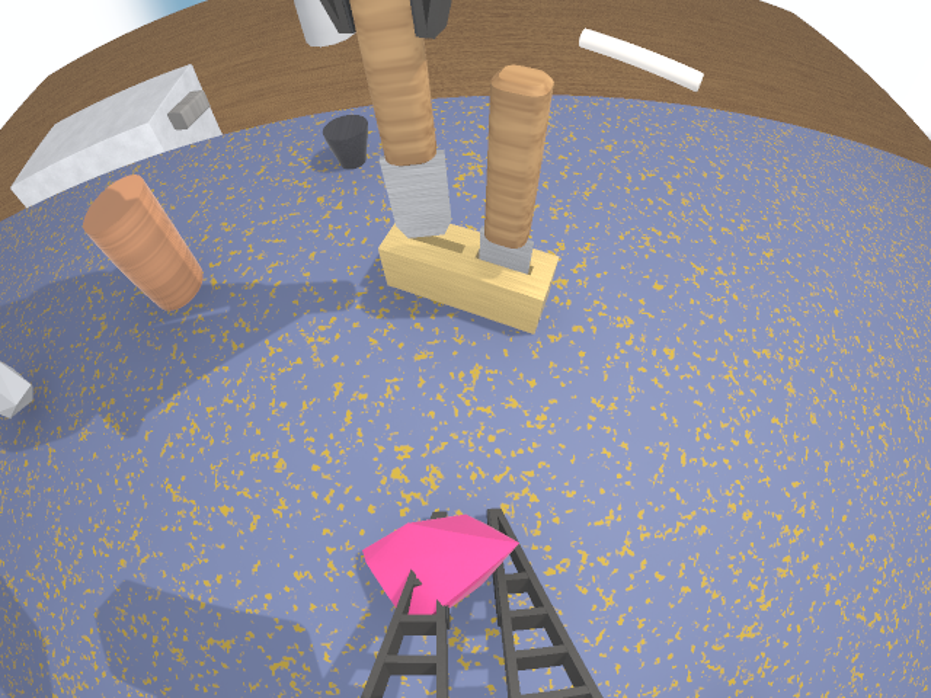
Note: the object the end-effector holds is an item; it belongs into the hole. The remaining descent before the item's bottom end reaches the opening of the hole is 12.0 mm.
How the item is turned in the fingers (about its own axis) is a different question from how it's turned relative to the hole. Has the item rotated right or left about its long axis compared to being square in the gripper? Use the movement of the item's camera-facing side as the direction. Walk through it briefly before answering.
Across its bottom, its midline runs from (408, 237) to (444, 233)
Square in the fingers, that would run from (409, 231) to (442, 240)
So it's rolled about 26° right
So: Right

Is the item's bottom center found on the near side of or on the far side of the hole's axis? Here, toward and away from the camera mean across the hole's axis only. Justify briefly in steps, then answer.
Bottom at (426, 235), hole at (437, 241)
Gap along the axis ≈ 12.0 mm
Pushed straight in, it lands at (428, 255)
Its miss has a component of 12.8 px to the near side
Scale that way ≈ 1.89 px/mm
Offset = 12.8 / 1.89 = 6.8 mm
So: Near side

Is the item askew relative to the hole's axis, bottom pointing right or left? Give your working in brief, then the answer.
Bottom at (426, 235)
50 mm back along its center line: (406, 127)
If it were straight, that would be at (413, 125)
The difference has a component of 7.2 px left
At about 3.45 px/mm, that's 7.2 / 3.45 = 2.1 mm
Its rear end leans asin(2.1 / 50) = 2° that way, so its bottom points right
So: Right

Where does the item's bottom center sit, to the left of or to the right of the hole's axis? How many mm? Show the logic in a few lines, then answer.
Bottom at (426, 235), hole at (437, 241)
Gap along the axis ≈ 12.0 mm
Pushed straight in, it lands at (428, 255)
Its miss has a component of 10.3 px left
Scale that way ≈ 2.49 px/mm
Offset = 10.3 / 2.49 = 4.1 mm
So: Left, 4.1 mm

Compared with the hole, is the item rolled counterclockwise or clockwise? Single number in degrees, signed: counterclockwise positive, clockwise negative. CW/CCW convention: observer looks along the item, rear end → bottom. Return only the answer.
+26

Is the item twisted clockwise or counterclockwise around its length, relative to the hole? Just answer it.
Counterclockwise

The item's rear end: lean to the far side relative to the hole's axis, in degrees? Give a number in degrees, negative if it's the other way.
-1

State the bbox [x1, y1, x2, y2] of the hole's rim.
[409, 230, 465, 253]

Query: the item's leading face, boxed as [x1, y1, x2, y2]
[408, 232, 444, 238]

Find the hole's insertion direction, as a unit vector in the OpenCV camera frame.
[0.00, 0.45, 0.89]

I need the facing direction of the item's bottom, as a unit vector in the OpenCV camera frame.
[0.04, 0.43, 0.90]

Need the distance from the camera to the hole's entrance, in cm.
18.0 cm
